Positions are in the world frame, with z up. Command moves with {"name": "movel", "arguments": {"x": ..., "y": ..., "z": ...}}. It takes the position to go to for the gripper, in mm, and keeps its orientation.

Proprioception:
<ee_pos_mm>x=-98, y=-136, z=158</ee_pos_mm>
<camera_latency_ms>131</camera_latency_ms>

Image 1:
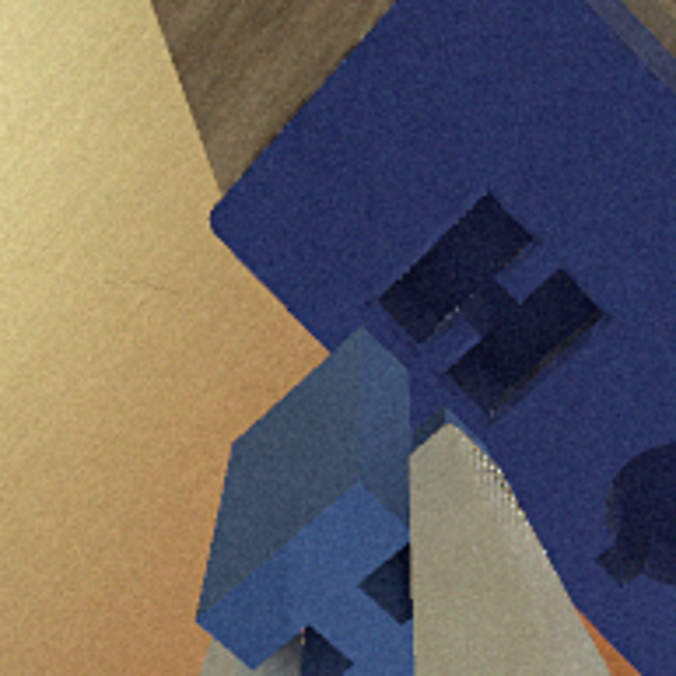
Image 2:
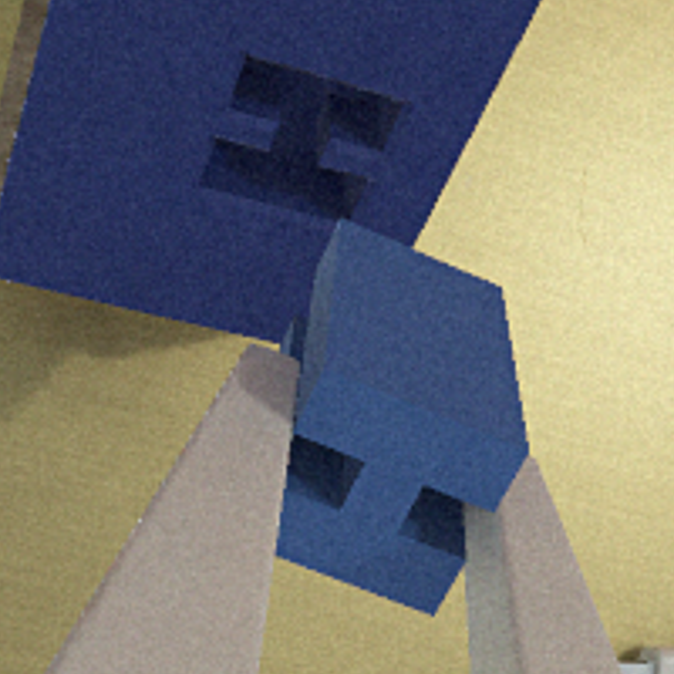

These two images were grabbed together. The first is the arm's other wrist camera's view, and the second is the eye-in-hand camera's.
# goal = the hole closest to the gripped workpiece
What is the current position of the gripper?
x=-98, y=-136, z=158
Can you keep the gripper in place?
{"name": "movel", "arguments": {"x": -98, "y": -136, "z": 158}}
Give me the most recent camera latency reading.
131 ms
